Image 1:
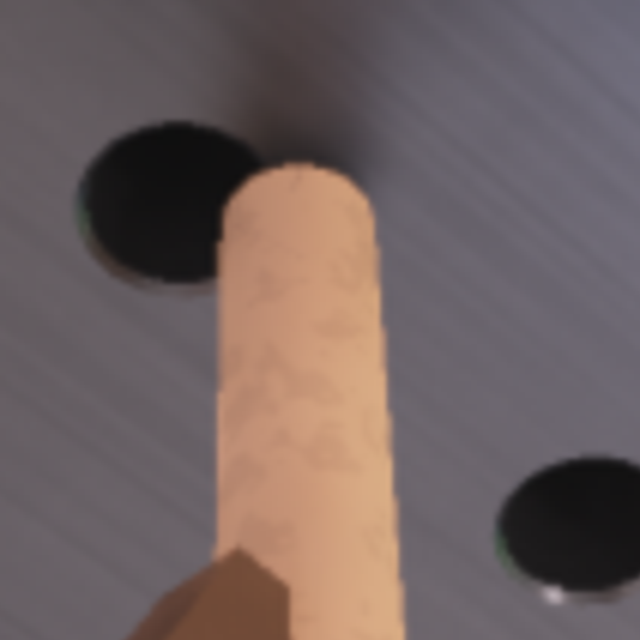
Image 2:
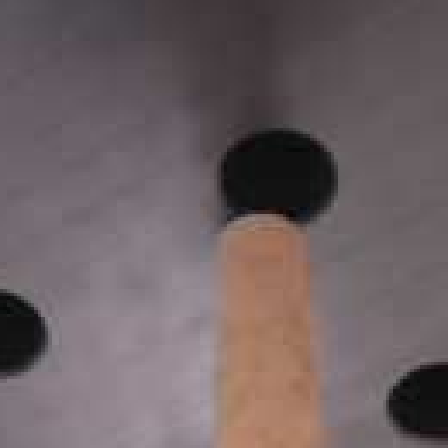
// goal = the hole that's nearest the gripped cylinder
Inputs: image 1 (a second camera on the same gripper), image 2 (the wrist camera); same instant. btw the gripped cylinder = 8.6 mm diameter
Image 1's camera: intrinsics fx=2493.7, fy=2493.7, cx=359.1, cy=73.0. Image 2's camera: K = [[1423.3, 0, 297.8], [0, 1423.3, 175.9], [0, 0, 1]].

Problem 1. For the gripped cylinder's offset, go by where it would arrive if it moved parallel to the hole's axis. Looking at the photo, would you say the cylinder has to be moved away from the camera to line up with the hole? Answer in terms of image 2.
No
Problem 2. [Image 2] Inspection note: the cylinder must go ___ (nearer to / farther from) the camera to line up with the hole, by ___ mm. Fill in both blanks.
Nearer to, 6.4 mm
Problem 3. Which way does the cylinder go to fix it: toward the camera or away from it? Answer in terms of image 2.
Toward the camera, 6.4 mm.
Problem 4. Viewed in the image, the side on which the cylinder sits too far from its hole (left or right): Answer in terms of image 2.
Left
